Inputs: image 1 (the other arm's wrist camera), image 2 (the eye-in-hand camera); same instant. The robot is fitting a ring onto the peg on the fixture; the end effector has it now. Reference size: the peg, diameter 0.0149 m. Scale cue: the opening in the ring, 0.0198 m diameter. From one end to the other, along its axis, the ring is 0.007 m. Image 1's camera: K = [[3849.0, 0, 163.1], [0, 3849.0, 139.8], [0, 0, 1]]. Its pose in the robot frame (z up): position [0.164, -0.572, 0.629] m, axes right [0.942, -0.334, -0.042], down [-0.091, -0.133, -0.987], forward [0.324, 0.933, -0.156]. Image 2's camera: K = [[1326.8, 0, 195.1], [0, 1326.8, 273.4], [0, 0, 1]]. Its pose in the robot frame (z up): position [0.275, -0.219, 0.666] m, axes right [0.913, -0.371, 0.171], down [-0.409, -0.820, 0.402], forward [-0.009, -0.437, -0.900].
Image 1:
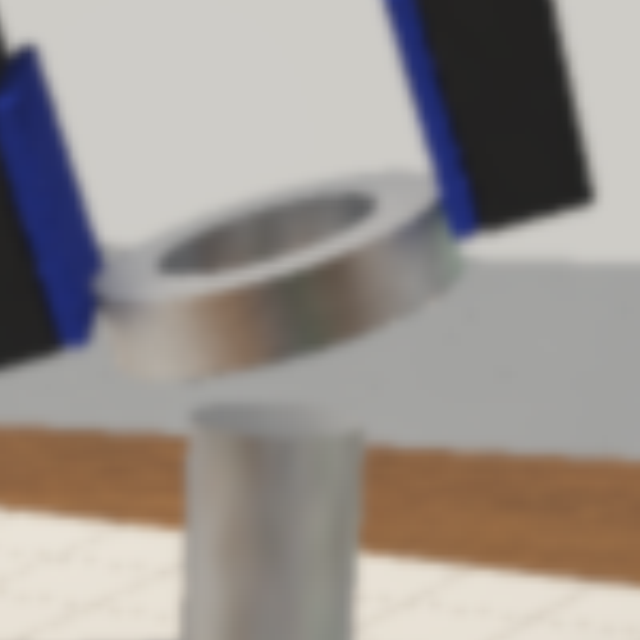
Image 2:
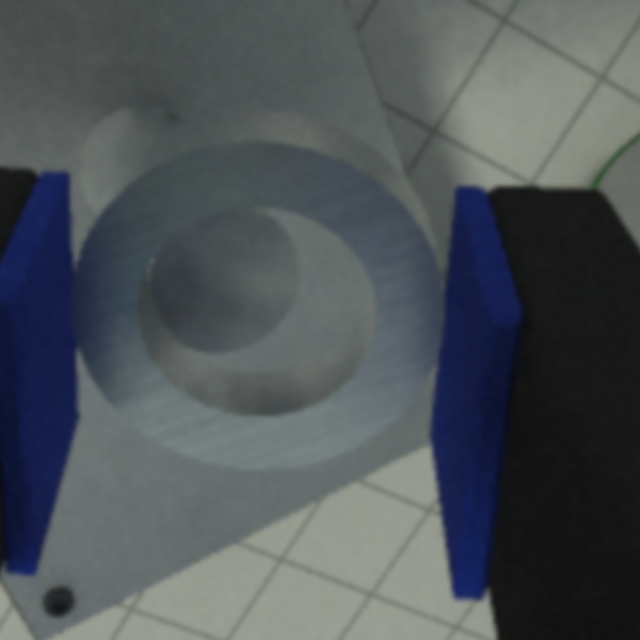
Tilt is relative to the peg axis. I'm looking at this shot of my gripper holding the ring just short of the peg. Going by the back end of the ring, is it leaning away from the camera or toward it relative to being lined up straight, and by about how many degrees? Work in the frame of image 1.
Toward the camera, 5°

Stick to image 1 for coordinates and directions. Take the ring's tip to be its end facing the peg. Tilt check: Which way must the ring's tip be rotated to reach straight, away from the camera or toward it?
The tip must be rotated 5° toward the camera.

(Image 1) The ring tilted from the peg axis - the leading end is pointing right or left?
right

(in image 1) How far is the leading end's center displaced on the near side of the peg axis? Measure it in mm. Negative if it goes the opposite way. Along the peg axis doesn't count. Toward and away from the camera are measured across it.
-4
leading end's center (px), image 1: (290, 313)
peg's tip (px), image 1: (277, 419)
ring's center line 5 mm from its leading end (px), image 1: (274, 259)
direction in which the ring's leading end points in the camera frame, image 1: [0.29, 0.94, 0.19]
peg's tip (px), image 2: (224, 281)
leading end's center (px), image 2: (258, 275)
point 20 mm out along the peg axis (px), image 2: (292, 373)
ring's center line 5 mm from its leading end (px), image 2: (256, 303)
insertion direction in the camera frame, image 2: [-0.25, -0.36, 0.90]
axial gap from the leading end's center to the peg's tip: 8 mm
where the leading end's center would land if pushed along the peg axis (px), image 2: (232, 242)
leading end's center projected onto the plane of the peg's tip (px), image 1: (286, 410)

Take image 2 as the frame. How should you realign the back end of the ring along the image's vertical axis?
Tilt it up

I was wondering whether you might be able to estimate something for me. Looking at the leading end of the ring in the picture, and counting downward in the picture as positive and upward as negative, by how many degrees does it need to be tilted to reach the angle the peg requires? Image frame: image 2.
+5°
